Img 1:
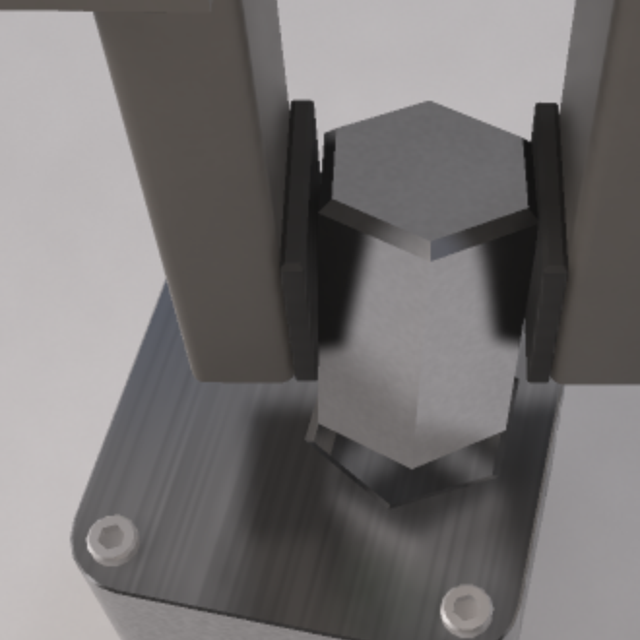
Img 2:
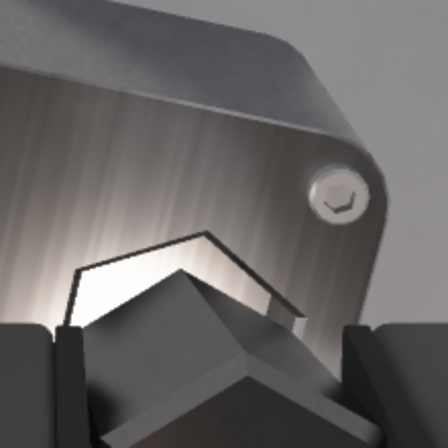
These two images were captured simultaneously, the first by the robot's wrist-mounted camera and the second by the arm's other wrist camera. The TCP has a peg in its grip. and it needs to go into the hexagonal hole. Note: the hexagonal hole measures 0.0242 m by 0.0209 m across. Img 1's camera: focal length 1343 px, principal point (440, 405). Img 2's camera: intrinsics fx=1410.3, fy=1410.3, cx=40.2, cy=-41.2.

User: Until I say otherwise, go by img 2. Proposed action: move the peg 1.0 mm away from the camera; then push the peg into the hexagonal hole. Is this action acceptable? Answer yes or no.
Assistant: No. That move goes the wrong way. Tilt the peg's tail end 6° left and 10° away from the camera, pivoting on its leading end. Twist it 12° clockwise, as seen from its tail end. Shift the peg 1.0 mm towards the camera. Then slide it straight in.
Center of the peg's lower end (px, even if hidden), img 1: (411, 393)
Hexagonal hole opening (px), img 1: (413, 409)
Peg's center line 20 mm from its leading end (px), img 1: (422, 261)
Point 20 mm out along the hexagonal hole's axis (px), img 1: (410, 313)
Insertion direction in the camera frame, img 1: [0.00, 0.50, 0.87]
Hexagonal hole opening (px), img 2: (175, 356)
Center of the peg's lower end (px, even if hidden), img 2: (179, 393)
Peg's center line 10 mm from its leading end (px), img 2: (196, 427)
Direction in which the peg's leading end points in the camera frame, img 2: [-0.05, 0.02, 1.00]
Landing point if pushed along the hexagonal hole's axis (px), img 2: (174, 366)
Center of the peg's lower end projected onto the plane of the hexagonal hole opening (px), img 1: (412, 417)
